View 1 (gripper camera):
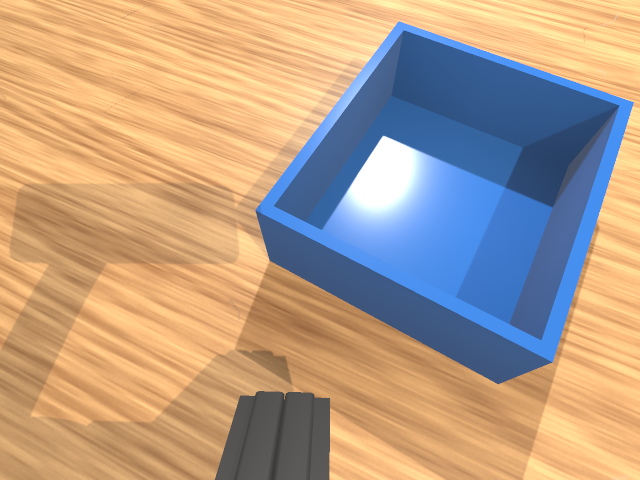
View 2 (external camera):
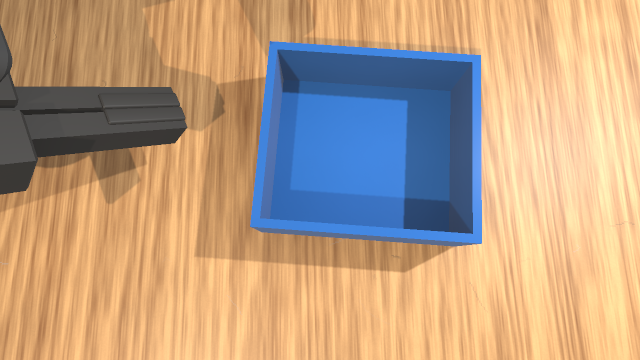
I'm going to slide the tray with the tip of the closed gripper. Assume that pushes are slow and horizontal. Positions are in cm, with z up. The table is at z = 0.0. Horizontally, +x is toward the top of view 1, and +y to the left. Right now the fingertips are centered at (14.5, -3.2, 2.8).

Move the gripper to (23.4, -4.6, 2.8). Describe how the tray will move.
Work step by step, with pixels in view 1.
The push goes from (285, 420) to (333, 145).
In view 1, it goes mostly up.
The center of mass is at (440, 192). Projected to the push's height, it's at (450, 168).
The push's line passes left of the center of mass.
Pushing up, left of the center of mass, turns it clockwise.
Answer: It slides, and turns clockwise by about 30° (seen from above).

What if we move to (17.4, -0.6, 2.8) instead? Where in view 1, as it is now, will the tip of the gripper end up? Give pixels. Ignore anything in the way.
(197, 309)
